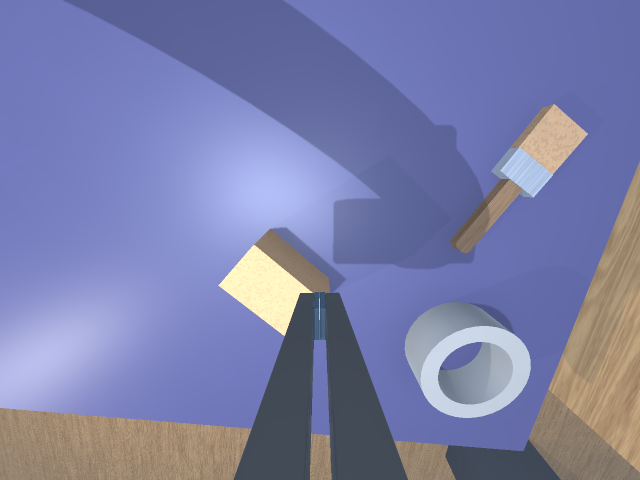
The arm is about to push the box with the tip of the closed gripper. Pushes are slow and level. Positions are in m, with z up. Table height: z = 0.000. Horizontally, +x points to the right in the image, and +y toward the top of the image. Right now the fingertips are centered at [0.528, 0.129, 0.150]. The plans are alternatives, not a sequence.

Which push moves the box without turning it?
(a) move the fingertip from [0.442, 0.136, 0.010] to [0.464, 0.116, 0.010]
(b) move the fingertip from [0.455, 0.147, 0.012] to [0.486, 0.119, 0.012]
(a)

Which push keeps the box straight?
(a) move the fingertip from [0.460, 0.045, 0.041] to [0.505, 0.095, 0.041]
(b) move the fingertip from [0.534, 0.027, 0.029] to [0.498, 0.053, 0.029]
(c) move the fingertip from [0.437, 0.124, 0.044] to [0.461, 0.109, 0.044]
(c)

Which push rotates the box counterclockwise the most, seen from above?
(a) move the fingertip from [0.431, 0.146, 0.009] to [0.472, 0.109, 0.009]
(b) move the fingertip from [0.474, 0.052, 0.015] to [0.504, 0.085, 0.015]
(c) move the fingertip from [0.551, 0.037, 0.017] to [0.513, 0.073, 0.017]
(b)

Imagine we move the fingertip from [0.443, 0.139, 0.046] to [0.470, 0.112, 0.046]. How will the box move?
It slides along with almost no turn.

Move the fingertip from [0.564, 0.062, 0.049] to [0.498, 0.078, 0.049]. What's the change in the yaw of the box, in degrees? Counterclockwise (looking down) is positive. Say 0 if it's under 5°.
-10

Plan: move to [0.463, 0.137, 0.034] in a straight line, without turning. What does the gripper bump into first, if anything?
The box

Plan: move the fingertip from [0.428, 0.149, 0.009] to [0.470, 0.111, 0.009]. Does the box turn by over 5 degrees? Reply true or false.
false

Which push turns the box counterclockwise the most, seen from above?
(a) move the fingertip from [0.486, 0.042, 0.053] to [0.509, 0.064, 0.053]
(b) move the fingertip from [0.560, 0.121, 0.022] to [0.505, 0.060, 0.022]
(a)

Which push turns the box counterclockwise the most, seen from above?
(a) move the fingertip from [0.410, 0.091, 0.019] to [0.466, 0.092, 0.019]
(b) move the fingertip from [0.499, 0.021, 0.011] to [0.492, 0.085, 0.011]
(b)

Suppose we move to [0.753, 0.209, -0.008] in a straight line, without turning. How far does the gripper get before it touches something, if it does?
About 0.249 m
